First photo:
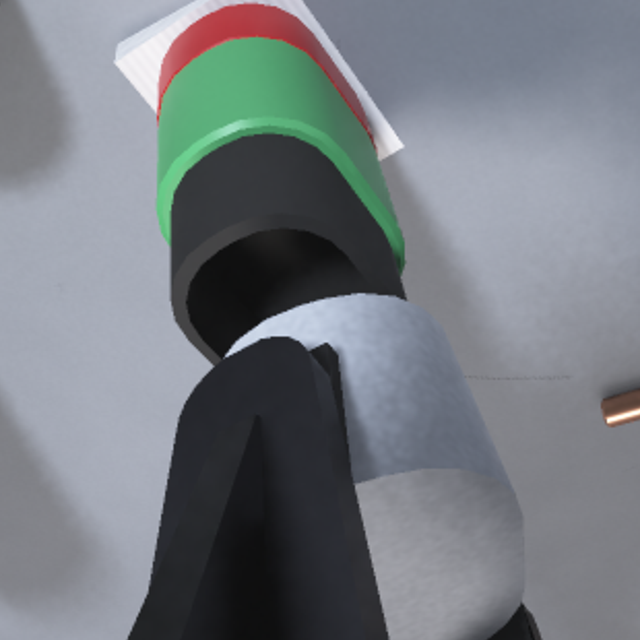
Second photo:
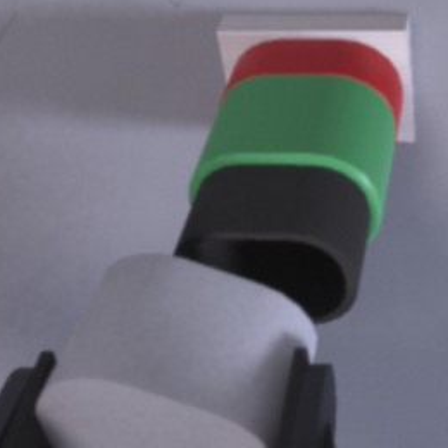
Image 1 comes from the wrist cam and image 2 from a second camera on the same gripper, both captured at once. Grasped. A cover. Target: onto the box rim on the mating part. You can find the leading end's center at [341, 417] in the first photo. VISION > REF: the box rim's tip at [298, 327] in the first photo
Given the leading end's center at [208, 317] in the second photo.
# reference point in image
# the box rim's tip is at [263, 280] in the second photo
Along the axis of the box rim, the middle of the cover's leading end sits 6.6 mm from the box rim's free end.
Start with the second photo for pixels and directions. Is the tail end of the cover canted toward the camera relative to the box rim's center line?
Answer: no
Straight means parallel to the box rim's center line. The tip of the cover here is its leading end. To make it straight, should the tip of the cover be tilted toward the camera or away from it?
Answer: The tip should be tilted 5° away from the camera.
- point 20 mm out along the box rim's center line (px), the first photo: [324, 500]
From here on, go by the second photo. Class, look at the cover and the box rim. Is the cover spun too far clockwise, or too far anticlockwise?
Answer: clockwise
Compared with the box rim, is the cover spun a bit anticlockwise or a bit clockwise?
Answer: clockwise
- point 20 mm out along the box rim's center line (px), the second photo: [227, 407]
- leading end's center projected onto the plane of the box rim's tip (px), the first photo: [331, 367]
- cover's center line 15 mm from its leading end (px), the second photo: [166, 421]
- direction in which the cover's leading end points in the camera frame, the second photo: [0.16, -0.60, 0.78]
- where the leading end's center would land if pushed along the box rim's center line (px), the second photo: [221, 279]
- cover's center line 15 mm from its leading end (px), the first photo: [383, 557]
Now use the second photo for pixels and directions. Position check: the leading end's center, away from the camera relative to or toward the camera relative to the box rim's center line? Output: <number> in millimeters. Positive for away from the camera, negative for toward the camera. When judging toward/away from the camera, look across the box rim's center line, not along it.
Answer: 2.0
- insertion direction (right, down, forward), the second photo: [0.07, -0.56, 0.82]
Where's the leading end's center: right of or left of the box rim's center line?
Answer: left
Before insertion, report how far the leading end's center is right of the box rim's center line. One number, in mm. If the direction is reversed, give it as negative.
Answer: -5.4
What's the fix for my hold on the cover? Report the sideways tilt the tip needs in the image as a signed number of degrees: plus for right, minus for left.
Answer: -4°
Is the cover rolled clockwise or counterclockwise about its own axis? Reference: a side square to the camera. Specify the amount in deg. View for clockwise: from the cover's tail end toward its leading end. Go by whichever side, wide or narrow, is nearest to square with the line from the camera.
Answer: counterclockwise, 3°
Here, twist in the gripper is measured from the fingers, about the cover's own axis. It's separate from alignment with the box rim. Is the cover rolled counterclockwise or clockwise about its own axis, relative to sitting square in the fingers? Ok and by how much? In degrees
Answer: clockwise, 21°
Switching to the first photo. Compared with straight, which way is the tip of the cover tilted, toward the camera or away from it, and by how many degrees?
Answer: Toward the camera, 3°
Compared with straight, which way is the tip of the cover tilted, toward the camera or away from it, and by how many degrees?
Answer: Toward the camera, 3°
